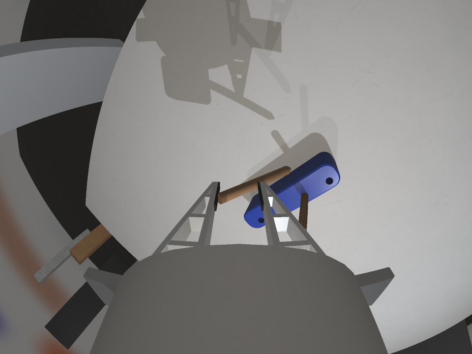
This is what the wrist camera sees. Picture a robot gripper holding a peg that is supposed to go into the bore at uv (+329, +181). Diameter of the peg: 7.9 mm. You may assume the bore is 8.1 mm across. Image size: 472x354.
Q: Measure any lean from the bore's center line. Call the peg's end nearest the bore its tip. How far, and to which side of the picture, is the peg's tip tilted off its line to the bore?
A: 34° to the right
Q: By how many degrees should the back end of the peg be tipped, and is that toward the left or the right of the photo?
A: 34°, toward the right.
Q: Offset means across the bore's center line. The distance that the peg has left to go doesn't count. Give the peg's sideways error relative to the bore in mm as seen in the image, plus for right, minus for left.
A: -38.2 mm
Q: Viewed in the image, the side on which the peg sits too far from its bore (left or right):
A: Left
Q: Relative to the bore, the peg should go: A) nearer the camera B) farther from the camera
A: B
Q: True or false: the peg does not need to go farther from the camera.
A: False
